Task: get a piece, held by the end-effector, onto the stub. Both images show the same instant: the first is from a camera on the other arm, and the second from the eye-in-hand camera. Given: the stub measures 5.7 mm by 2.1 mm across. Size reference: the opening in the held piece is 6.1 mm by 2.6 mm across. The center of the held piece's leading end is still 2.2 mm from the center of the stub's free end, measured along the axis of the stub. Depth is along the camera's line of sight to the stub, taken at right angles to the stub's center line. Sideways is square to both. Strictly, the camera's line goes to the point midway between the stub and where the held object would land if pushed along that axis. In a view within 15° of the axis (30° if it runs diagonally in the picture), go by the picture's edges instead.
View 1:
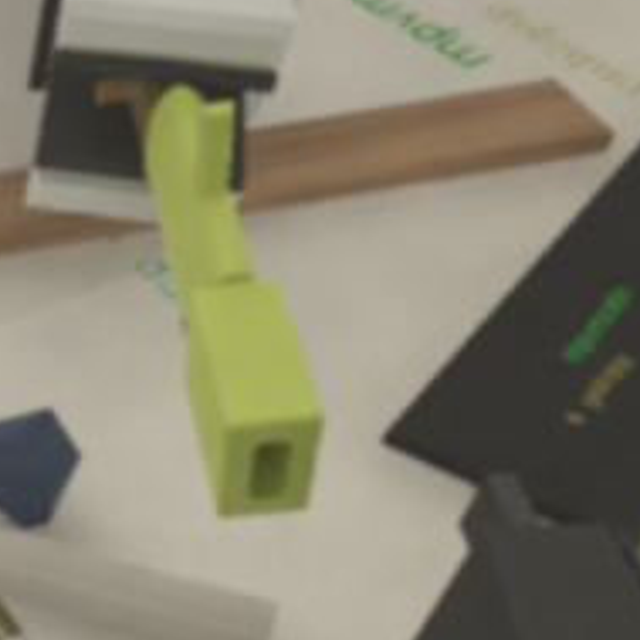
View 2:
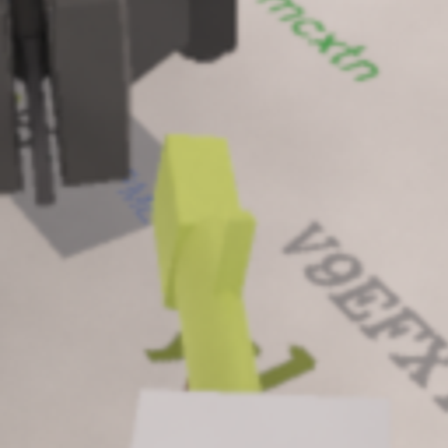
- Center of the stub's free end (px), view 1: [485, 501]
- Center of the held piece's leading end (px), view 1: [269, 471]
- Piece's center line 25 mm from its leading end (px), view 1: [207, 256]
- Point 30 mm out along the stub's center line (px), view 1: [361, 246]
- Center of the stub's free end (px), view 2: [44, 183]
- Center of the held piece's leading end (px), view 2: [188, 174]
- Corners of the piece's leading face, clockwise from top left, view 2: [164, 131], [227, 135], [211, 216], [150, 212]
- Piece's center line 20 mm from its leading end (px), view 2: [209, 302]
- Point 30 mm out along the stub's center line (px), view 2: [65, 390]
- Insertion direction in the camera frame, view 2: [-0.16, -0.42, 0.89]
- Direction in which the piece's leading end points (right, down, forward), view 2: [-0.13, -0.41, 0.90]
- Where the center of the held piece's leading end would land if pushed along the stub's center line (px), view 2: [185, 161]
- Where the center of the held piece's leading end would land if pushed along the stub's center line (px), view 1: [276, 493]
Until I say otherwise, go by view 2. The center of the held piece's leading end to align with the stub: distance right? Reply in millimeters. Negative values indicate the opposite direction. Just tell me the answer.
-15
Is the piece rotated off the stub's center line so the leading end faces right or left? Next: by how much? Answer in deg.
2 degrees right
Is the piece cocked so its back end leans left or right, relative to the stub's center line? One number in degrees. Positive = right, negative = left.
-2
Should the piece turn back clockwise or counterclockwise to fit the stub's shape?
counterclockwise
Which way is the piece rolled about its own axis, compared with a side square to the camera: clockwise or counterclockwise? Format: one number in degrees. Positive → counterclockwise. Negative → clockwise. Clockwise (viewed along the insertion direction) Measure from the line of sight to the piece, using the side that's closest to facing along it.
-17
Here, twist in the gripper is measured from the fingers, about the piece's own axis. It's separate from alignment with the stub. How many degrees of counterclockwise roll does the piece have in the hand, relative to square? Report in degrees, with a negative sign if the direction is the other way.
-11
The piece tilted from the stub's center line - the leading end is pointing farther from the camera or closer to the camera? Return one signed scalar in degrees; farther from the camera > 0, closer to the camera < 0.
1
